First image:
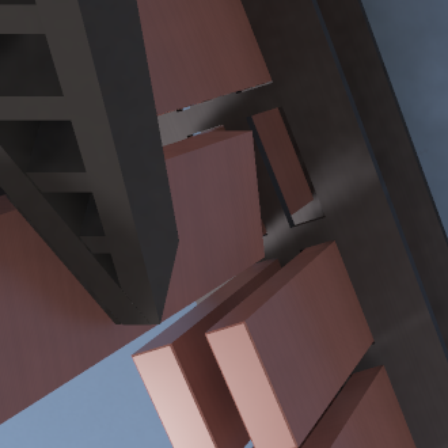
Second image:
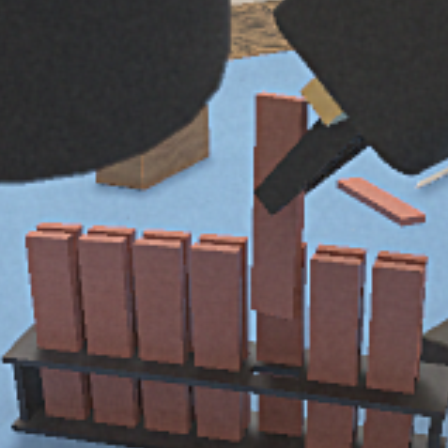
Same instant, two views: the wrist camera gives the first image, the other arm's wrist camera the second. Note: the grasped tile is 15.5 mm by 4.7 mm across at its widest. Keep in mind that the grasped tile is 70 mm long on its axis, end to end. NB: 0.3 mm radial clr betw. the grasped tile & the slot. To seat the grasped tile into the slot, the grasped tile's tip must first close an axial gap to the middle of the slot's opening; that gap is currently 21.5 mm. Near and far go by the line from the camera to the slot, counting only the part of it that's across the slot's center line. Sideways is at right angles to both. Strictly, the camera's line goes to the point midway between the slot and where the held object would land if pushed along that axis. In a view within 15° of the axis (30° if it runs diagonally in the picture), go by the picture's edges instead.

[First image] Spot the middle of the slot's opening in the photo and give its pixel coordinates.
(286, 168)
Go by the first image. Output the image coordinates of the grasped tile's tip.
(239, 194)
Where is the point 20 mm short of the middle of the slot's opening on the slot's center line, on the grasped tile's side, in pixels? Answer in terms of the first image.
(243, 192)
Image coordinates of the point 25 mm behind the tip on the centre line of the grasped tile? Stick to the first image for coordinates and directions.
(154, 234)
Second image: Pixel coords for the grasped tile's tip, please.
(274, 312)
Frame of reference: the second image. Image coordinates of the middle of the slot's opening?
(274, 371)
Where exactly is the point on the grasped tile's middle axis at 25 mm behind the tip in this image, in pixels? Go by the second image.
(277, 239)
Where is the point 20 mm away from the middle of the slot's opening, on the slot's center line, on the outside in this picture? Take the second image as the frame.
(275, 317)
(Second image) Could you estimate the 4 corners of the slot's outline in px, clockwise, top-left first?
(253, 365), (300, 370), (296, 378), (249, 372)
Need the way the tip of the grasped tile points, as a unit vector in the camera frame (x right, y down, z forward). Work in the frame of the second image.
[-0.02, 0.84, 0.55]
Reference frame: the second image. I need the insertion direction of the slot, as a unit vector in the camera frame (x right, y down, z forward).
[0.02, 0.81, 0.58]
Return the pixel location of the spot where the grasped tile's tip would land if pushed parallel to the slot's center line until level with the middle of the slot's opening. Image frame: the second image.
(274, 371)
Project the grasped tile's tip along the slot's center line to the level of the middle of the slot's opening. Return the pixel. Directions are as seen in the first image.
(286, 168)
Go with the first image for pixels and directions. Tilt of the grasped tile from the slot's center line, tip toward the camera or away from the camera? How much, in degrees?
2.4° toward
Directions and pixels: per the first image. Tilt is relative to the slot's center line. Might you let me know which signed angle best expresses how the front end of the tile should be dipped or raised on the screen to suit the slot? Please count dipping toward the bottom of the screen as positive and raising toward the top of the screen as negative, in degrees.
-1.7°
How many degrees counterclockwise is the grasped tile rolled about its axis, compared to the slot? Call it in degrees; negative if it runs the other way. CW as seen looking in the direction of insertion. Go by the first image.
-16.6
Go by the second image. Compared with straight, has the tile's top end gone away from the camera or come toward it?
Away
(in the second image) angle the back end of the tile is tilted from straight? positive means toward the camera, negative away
-2.3°
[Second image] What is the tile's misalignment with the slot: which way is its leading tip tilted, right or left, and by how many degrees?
Left, 1.8 degrees
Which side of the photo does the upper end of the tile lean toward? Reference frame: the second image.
The right.
